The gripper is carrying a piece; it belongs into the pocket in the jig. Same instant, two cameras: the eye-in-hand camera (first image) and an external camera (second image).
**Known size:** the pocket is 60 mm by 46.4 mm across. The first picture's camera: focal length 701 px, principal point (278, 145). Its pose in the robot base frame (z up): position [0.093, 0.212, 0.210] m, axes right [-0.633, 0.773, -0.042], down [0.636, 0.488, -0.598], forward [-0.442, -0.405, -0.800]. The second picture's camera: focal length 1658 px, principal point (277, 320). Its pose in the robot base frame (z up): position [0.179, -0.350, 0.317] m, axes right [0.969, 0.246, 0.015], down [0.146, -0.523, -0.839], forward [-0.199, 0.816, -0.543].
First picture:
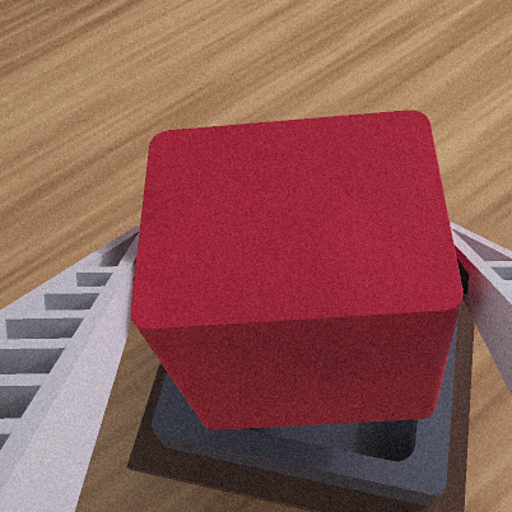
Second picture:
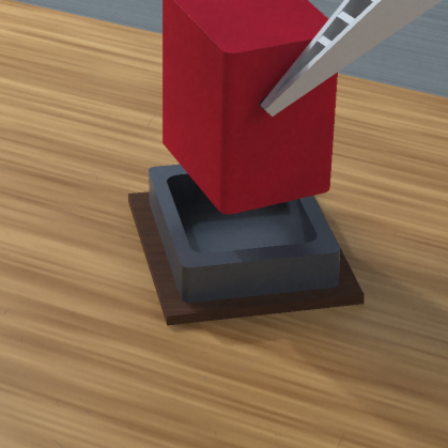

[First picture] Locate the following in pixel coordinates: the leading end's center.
(312, 337)

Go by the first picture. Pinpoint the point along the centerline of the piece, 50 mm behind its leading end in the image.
(296, 242)

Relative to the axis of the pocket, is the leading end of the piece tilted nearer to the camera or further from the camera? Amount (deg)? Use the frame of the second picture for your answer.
further, 3 degrees

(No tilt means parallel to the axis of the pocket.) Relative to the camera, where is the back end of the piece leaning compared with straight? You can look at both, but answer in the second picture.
Toward the camera

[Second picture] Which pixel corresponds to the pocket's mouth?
(240, 207)

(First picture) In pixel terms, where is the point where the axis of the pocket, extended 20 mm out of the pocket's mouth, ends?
(312, 326)

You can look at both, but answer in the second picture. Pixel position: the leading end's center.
(244, 164)

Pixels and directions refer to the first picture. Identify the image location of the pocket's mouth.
(313, 354)

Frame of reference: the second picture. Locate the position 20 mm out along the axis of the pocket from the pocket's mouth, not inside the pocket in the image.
(240, 159)

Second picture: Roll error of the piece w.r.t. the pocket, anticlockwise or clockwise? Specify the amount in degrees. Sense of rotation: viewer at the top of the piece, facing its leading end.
anticlockwise, 14 degrees

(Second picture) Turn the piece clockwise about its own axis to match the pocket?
yes

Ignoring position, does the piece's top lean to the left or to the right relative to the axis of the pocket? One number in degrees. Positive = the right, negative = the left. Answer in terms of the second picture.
1

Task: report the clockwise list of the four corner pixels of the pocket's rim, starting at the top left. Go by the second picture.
(164, 175), (282, 165), (320, 241), (192, 254)

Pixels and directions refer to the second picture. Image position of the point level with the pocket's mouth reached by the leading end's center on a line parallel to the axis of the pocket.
(244, 206)

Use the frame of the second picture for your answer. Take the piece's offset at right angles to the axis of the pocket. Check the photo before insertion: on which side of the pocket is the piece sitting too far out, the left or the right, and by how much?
The right, 1.7 mm

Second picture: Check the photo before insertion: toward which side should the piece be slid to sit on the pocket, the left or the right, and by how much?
The left, 1.7 mm

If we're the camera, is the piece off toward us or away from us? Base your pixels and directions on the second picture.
away from us

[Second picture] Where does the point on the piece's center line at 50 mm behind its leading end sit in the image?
(248, 40)

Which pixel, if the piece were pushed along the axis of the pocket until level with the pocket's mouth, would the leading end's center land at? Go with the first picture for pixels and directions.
(313, 360)

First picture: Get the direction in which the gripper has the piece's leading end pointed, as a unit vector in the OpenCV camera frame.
[0.11, 0.60, 0.80]

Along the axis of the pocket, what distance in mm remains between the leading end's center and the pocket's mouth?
17.4 mm

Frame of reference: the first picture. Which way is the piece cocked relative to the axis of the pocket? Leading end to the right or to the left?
right

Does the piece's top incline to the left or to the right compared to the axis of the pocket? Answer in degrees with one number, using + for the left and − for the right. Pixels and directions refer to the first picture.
4
